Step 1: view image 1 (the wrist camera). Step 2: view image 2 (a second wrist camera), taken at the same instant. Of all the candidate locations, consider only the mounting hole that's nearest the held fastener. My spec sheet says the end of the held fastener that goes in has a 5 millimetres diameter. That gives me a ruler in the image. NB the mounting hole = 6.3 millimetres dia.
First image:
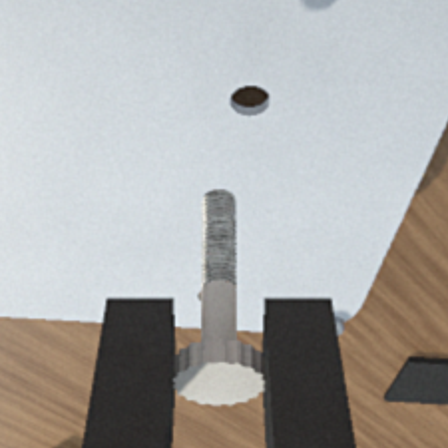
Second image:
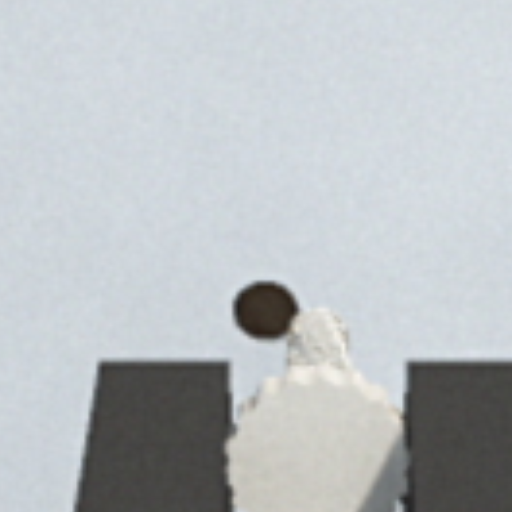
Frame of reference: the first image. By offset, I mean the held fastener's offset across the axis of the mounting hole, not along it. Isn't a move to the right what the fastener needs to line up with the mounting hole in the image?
Yes
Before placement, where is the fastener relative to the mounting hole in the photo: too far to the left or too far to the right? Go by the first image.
It's too far to the left.
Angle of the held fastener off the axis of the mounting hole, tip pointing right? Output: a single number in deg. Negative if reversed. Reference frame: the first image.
0.0
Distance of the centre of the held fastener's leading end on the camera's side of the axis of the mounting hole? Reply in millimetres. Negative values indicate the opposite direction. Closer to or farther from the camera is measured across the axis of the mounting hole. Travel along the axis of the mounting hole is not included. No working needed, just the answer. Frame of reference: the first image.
-2.6
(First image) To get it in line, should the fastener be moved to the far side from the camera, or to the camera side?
To the camera side, 2.6 mm.
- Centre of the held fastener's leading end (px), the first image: (219, 199)
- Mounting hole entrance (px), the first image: (250, 101)
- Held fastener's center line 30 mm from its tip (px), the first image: (219, 380)
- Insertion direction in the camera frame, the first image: [0.00, -0.86, 0.51]
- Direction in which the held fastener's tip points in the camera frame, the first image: [0.00, -0.86, 0.51]
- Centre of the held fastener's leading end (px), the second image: (317, 336)
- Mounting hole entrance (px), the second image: (265, 313)
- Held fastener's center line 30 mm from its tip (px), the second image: (317, 464)
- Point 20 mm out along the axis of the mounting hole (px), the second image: (258, 379)
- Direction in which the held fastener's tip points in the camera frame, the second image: [0.00, -0.33, 0.94]
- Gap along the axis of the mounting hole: 17.0 mm
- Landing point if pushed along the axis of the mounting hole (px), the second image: (317, 284)
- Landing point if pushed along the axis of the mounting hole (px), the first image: (219, 114)
